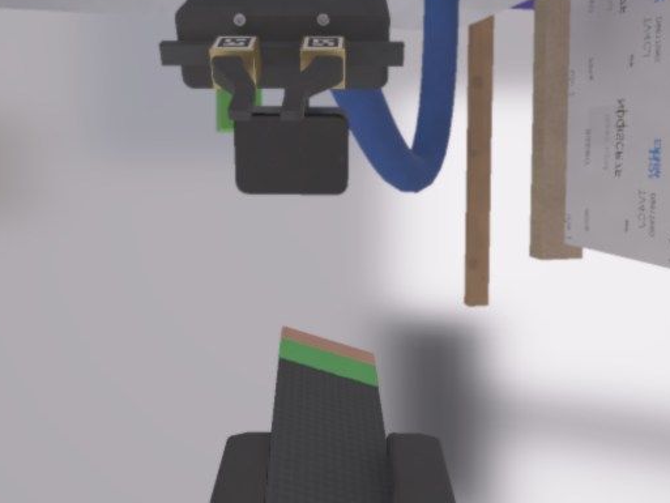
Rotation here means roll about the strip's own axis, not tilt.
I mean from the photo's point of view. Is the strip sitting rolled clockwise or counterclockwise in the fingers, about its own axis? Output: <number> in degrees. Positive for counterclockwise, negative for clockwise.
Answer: -19
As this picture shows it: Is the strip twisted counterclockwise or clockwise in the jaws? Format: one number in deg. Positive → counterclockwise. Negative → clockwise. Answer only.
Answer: -19
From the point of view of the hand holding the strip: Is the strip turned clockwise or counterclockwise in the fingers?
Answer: Clockwise
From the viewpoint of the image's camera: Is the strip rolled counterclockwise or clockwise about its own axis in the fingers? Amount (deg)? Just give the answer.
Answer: Clockwise, 19°
